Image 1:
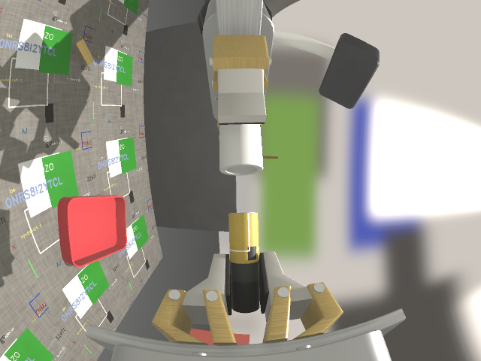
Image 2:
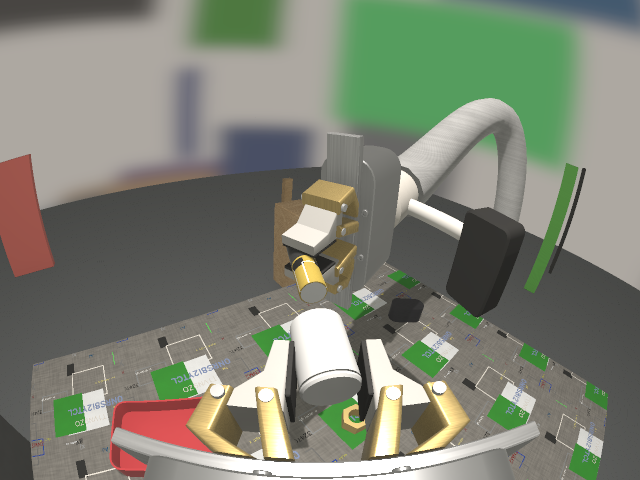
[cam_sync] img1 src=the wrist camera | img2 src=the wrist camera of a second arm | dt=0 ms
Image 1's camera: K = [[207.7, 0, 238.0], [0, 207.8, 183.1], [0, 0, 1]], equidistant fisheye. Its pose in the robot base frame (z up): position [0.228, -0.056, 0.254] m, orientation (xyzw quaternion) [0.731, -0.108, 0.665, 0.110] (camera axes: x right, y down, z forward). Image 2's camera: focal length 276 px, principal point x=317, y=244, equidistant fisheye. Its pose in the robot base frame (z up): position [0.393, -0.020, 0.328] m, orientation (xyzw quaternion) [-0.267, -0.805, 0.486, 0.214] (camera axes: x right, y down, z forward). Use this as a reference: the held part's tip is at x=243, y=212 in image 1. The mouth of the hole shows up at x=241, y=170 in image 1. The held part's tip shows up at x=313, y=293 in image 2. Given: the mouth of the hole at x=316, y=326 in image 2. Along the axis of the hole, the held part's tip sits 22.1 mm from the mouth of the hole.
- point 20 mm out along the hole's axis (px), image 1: x=242, y=208
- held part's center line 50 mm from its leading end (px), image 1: x=245, y=307
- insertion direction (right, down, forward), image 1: [-0.03, -0.98, 0.20]
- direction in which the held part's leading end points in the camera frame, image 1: [-0.03, -0.99, 0.15]
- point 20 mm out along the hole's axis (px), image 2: x=308, y=296
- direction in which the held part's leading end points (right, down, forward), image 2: [0.23, 0.50, -0.84]
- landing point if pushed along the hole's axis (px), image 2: x=322, y=326
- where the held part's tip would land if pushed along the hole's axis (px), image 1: x=241, y=169
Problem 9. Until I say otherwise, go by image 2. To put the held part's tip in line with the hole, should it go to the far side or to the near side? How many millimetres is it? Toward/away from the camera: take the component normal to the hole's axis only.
near side, 0.5 mm
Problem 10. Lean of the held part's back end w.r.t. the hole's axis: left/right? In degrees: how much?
left, 3°
